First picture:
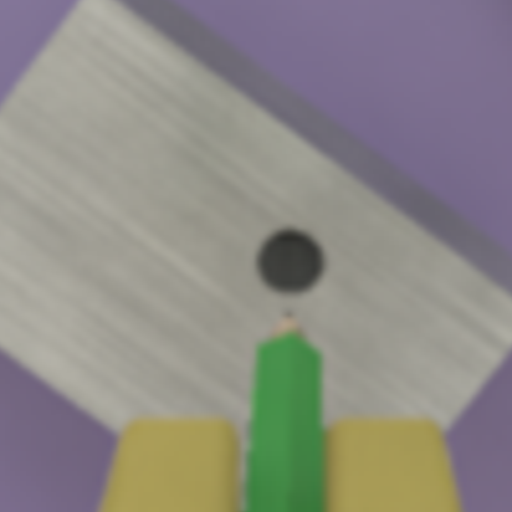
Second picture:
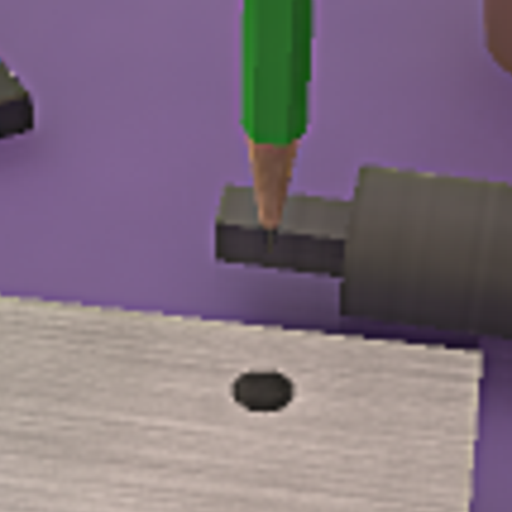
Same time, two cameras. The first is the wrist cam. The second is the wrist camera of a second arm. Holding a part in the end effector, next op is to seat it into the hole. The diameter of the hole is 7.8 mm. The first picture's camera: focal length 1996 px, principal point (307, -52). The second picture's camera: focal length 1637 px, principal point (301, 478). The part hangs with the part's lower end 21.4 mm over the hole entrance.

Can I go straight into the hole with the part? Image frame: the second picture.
Yes. It's lined up and straight, so push it straight in.
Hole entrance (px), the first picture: (290, 261)
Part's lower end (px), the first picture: (288, 316)
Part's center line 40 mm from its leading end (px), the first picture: (284, 455)
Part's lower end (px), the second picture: (268, 251)
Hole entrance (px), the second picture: (263, 390)
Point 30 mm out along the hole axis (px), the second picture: (271, 188)
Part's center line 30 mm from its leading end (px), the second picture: (278, 12)
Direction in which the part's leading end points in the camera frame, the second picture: [-0.04, 0.70, 0.71]
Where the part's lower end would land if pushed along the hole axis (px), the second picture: (263, 390)
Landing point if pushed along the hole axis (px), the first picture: (290, 261)
